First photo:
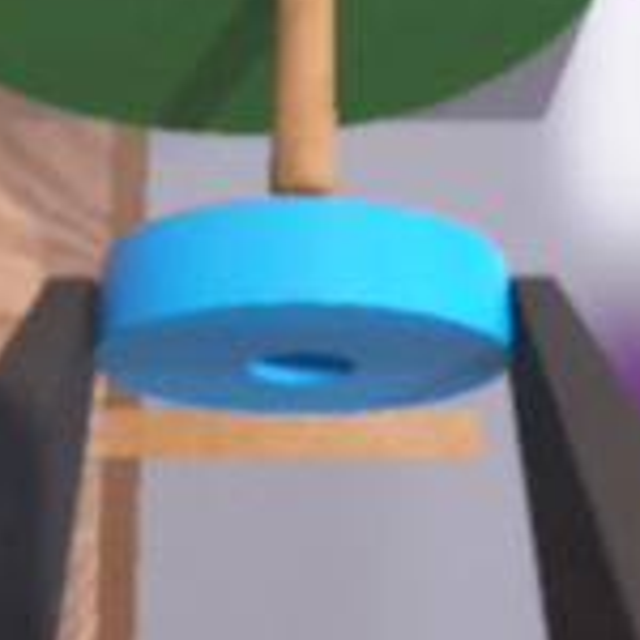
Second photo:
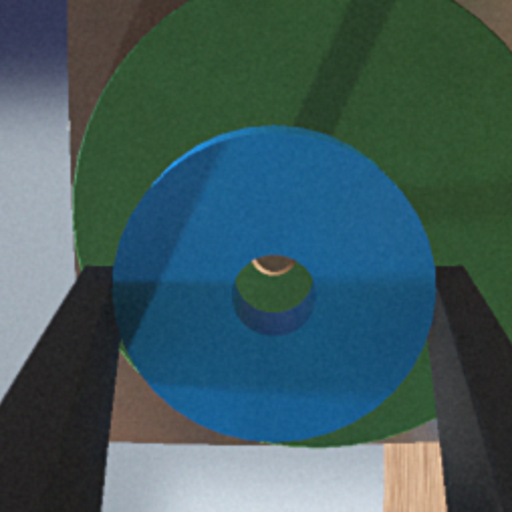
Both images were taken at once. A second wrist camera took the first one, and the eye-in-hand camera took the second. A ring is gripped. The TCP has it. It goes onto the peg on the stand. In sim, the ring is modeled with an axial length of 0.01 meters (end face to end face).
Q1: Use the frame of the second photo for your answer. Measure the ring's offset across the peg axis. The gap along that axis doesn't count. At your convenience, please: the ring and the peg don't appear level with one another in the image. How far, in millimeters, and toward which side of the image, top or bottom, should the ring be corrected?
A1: Toward the top, 0.8 mm
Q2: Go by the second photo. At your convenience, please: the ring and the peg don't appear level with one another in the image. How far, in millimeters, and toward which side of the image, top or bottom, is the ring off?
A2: Toward the bottom, 0.8 mm
